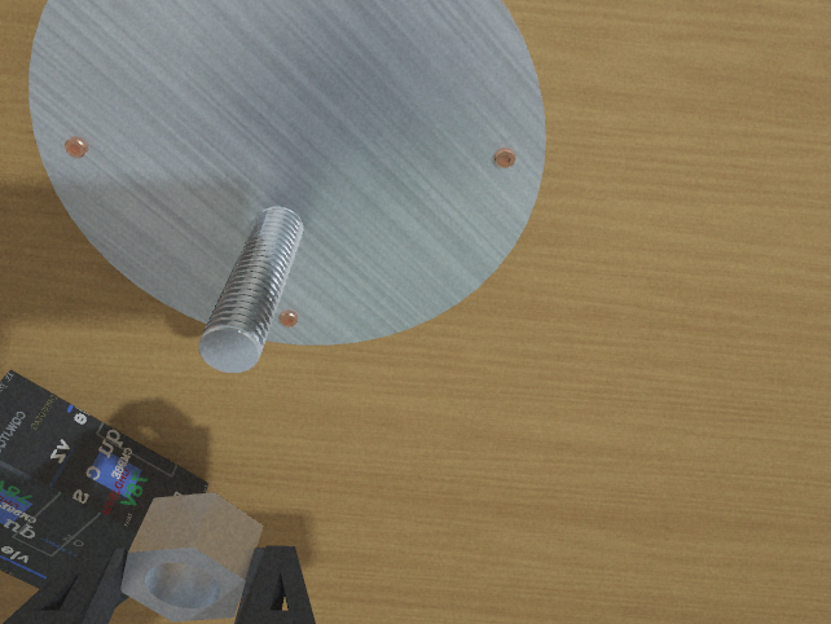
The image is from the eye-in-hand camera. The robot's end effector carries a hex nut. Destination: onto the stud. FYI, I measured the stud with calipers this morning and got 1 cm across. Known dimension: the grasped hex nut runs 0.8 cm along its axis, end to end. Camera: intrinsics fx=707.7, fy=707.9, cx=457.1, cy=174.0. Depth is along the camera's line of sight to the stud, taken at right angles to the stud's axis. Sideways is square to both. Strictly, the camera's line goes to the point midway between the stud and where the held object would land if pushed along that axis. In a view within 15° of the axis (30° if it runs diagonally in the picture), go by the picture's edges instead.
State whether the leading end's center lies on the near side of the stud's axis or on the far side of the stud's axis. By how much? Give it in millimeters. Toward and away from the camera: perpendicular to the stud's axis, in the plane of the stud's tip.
17.5 mm to the far side

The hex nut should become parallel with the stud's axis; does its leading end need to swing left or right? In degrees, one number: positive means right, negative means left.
-2

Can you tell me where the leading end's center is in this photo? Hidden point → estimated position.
x=204, y=529

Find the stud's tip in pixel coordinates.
x=228, y=351

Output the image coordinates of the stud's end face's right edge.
x=258, y=360

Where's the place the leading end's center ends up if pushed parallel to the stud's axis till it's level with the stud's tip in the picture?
x=237, y=434
